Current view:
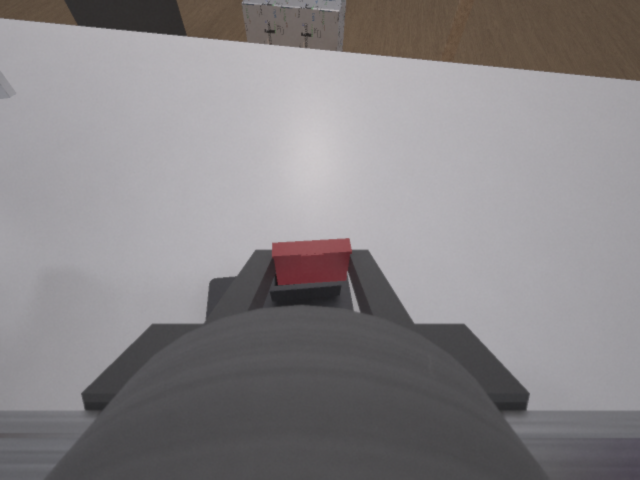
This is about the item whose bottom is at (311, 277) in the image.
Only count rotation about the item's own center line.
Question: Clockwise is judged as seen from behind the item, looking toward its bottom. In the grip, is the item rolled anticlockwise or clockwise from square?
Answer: anticlockwise
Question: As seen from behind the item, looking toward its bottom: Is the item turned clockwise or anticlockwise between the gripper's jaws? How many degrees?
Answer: anticlockwise, 5°
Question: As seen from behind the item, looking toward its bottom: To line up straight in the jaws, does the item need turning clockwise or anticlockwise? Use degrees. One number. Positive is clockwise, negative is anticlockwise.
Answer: +5
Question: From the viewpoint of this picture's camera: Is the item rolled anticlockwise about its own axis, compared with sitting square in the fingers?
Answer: yes
